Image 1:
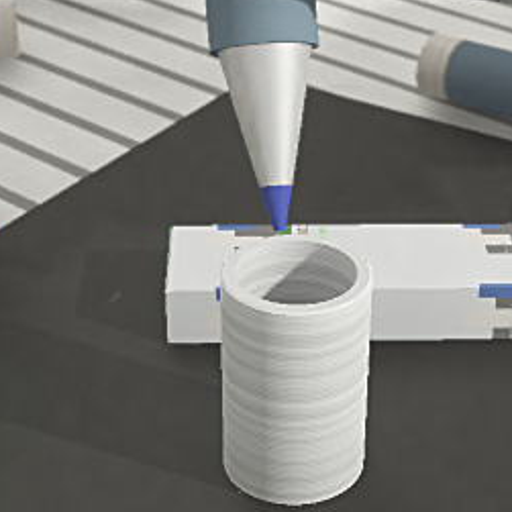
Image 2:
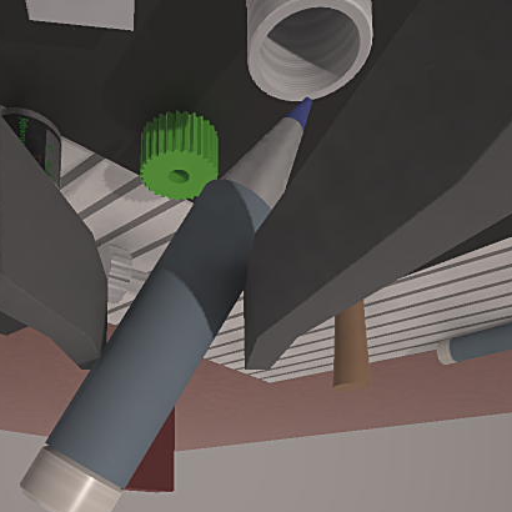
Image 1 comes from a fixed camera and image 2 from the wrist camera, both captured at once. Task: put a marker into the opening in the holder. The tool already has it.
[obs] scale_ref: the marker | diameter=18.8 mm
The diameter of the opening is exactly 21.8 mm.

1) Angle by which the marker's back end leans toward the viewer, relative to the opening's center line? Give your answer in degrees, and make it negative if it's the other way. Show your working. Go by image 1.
If it were straight, the marker would be seen about 60° from end-on
It's seen about 90° from end-on
Its back end leans 90 - 60 = 30° away from the viewer, so its leading end points toward the viewer
Answer: -30
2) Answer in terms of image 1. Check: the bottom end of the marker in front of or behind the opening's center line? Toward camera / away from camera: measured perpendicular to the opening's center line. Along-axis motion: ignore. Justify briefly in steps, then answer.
Image 1: leading end at (279, 230), opening at (296, 271)
Image 2: leading end at (308, 100), opening at (308, 54)
Let g be the gap along the axis, d the offset away from image 1's camera, and s the offset to the right in image 1
s ≈ -3.0 mm
In image 1 it looks 6.9 mm out along the axis: 0.85 g + 0.52 d = 6.9
In image 2 it looks -0.3 mm across the axis (right is positive): -0.92 d + 0.38 s = -0.3
Solving: g = 8.7 mm, d = -0.9 mm
Answer: In front
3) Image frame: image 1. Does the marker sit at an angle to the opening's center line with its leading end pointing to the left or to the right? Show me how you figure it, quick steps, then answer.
Leading end at (279, 230)
30 mm back along its center line: (265, 55)
If it were straight, that would be at (280, 67)
The difference has a component of 16.8 px to the left
At about 6.07 px/mm, that's 16.8 / 6.07 = 2.8 mm
Its back end leans asin(2.8 / 30) = 5° that way, so its leading end points to the right
Answer: Right
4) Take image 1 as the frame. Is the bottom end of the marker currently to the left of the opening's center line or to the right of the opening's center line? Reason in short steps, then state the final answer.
Leading end at (279, 230), opening at (296, 271)
Gap along the axis ≈ 8.7 mm
Pushed straight in, it lands at (279, 273)
Its miss has a component of 17.0 px to the left
Scale that way ≈ 5.72 px/mm
Offset = 17.0 / 5.72 = 3.0 mm
Answer: Left
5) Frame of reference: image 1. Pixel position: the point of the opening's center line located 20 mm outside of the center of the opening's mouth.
(297, 169)
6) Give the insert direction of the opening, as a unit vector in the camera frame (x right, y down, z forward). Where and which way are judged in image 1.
[-0.03, 0.85, 0.53]
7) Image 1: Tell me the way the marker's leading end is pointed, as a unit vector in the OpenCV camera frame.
[0.08, 1.00, 0.05]
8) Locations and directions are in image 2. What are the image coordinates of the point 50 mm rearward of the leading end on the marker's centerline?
(195, 284)
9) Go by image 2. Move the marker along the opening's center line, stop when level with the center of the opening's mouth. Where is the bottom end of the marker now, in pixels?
(307, 66)
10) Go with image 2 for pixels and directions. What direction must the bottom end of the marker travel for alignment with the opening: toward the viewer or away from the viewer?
Toward
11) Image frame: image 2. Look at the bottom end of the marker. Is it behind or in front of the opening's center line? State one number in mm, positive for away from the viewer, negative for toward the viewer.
3.1
